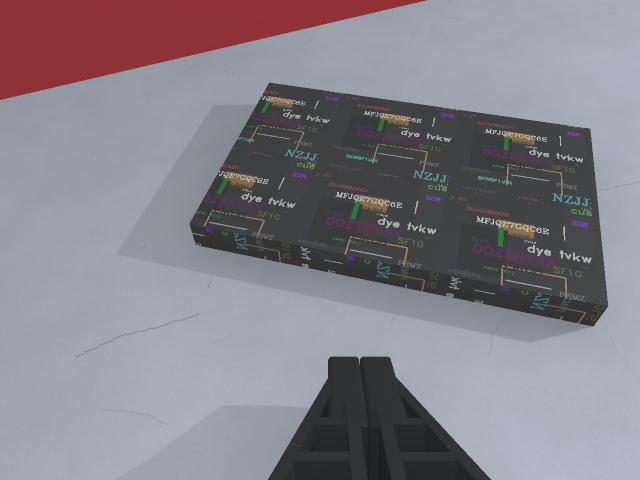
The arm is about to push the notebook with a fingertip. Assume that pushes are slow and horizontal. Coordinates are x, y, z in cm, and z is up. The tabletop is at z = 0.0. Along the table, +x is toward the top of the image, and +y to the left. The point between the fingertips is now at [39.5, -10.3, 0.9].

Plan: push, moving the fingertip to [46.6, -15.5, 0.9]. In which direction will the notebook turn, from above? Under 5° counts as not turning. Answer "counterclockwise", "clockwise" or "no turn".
counterclockwise

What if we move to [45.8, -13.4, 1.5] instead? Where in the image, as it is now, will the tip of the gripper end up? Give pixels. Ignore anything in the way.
[434, 220]

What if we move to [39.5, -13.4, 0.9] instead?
[459, 382]

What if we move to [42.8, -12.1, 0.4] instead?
[405, 304]

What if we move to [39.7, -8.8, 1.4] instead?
[313, 371]
